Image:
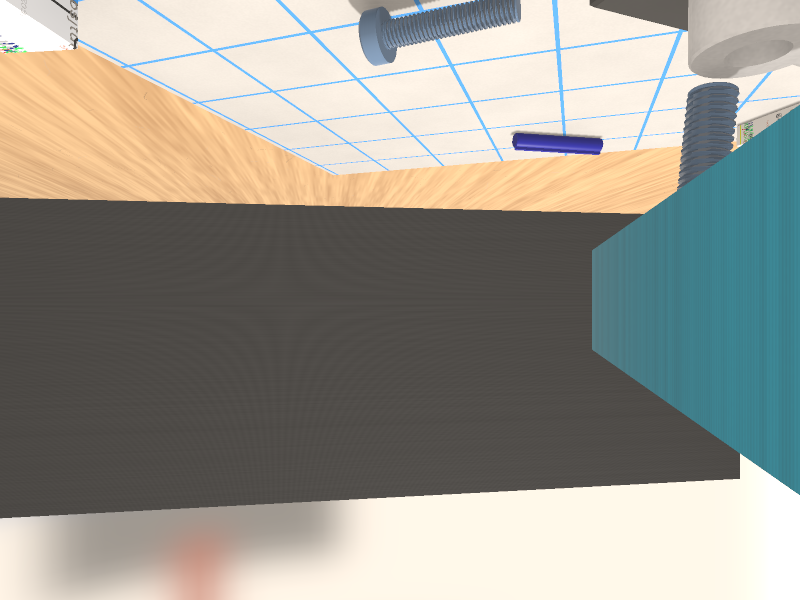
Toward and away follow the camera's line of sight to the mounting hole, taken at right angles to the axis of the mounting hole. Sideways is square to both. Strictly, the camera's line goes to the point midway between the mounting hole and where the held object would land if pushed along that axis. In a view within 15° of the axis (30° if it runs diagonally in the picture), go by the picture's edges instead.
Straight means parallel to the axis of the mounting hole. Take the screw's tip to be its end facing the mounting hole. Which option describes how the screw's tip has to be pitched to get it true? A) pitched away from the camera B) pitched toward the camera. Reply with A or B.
B

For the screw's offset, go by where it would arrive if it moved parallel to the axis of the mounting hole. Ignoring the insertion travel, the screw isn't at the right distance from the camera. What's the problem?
It's too far from the camera.

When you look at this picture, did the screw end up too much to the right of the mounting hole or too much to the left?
left

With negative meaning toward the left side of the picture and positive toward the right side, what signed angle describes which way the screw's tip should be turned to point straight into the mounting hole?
-5.0°

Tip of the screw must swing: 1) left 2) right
1

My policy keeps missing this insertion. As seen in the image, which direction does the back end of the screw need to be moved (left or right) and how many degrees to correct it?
Right, 5.0 degrees
